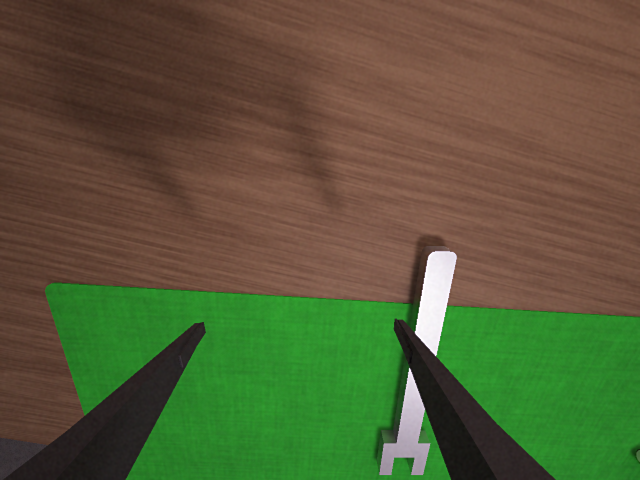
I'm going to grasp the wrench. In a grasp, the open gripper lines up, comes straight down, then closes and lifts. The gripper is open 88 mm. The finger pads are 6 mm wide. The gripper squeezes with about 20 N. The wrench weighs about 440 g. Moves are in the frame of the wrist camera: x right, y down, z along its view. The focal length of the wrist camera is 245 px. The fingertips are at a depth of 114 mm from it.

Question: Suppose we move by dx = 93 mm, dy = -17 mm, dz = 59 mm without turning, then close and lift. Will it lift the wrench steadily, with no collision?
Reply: No.
